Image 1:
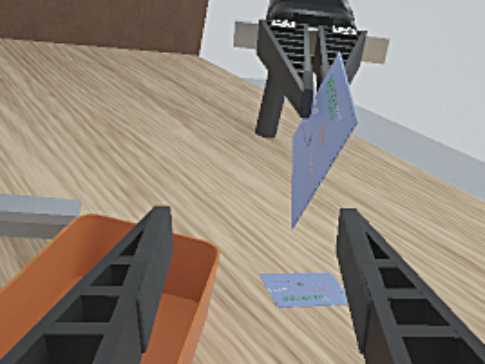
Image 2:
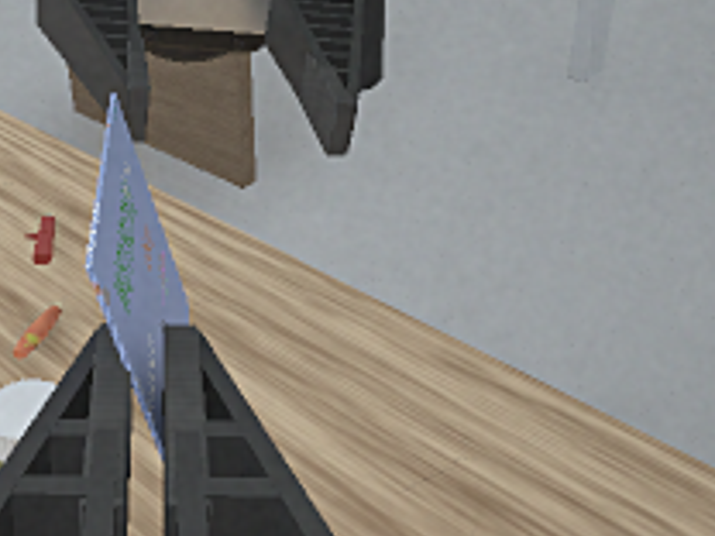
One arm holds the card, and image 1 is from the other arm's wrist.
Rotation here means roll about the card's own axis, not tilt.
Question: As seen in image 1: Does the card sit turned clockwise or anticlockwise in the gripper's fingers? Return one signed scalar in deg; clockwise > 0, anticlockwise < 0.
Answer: 19
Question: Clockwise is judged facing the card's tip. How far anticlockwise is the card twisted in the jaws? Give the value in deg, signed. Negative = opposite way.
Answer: -19
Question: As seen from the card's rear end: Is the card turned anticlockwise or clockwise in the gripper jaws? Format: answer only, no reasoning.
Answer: Anticlockwise
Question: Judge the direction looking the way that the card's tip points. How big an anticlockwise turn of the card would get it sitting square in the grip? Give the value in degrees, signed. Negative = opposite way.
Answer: -19
